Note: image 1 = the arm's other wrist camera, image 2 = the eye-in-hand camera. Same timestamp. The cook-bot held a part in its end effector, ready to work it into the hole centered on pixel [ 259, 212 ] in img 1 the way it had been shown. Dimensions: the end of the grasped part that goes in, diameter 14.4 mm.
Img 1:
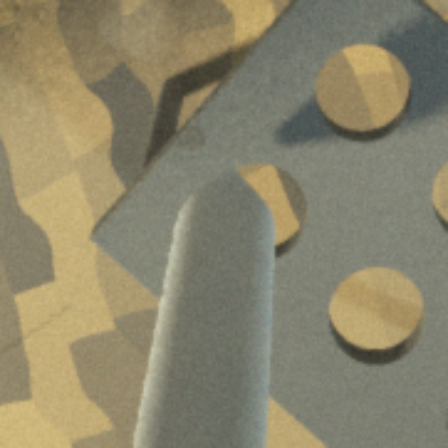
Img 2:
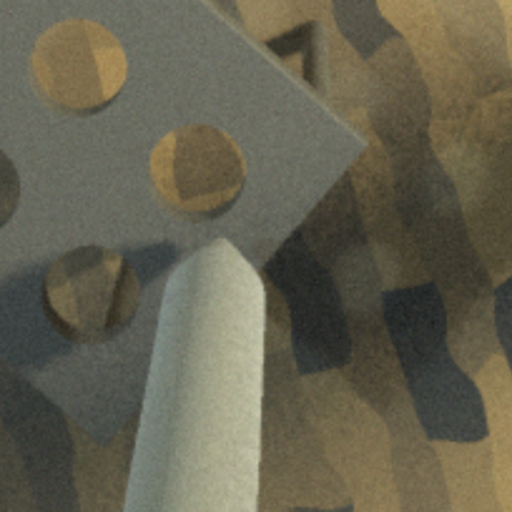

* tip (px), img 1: (231, 181)
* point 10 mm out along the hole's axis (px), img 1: (256, 251)
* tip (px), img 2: (219, 249)
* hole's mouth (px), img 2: (196, 173)
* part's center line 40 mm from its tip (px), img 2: (198, 443)
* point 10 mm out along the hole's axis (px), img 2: (190, 207)
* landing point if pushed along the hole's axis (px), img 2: (222, 227)
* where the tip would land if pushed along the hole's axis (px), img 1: (233, 159)
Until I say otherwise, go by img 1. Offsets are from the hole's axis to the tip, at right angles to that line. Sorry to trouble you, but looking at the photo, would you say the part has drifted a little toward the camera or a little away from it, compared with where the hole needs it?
toward
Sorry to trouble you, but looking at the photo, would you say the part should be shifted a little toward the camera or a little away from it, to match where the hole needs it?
away
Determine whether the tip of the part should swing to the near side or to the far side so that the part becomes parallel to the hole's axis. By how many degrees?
0°
